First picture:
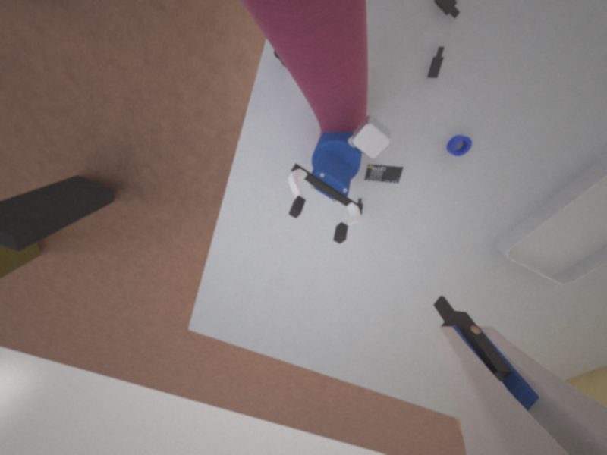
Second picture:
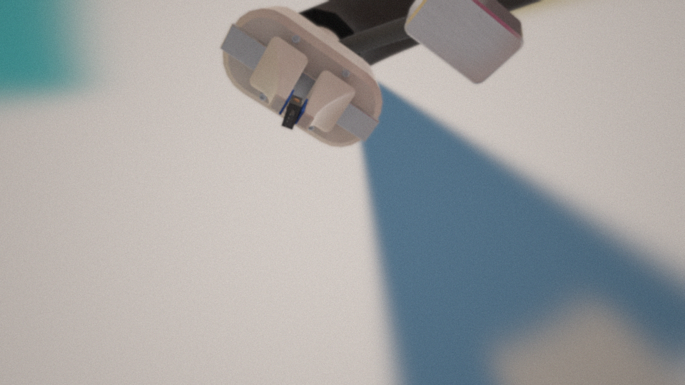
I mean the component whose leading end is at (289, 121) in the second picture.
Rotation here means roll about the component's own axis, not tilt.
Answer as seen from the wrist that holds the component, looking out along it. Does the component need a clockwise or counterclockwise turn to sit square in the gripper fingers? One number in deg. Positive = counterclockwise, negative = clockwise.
11
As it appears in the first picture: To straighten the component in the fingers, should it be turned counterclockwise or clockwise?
counterclockwise
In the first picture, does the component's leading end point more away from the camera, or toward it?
away
